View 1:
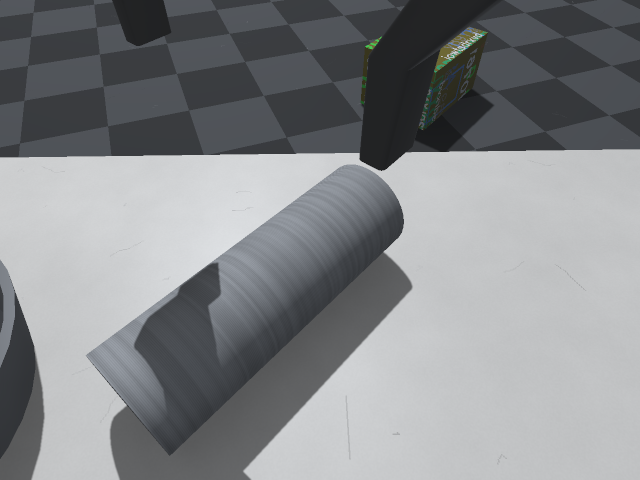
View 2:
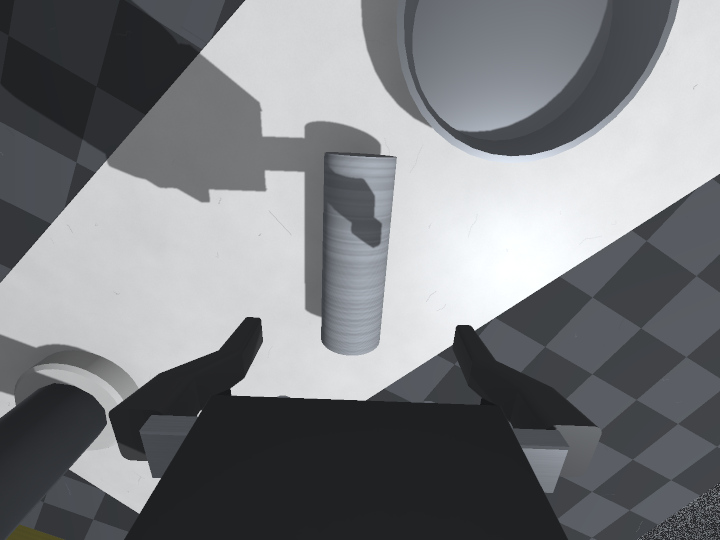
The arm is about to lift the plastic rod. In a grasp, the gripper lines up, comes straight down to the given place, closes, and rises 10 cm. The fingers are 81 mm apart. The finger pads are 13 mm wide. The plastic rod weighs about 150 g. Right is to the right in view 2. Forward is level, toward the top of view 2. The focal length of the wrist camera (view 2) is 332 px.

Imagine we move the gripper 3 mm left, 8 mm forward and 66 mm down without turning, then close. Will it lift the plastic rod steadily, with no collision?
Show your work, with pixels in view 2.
Open fingertips: [287, 260] and [422, 265]
Their height above the table: 35 mm
Way in: clear.
The fingers overlap it by 6 mm from their tips.
They meet a corner or a slope.
That's too steep for friction to hold.
Answer: No
